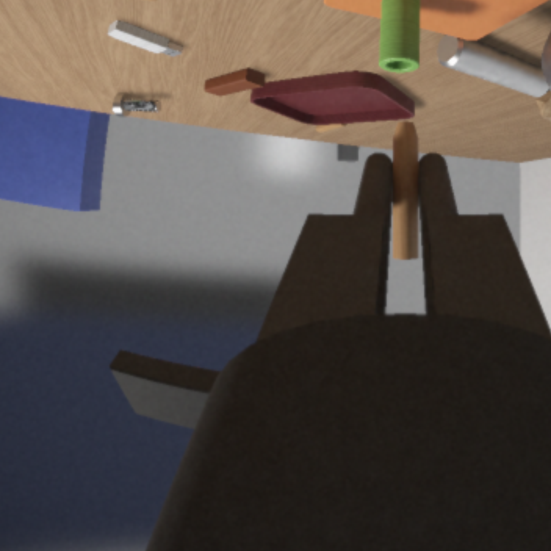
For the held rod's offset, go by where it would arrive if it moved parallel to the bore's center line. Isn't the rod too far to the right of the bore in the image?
Yes
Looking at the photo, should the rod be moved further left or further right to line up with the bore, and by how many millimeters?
Further left, 3 mm
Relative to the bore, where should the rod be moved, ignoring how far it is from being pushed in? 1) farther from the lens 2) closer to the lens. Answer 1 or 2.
2
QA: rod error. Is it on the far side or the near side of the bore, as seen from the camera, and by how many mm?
Far side, 3 mm
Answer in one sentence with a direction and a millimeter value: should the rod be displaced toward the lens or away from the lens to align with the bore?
It should be displaced 3 mm toward the lens.
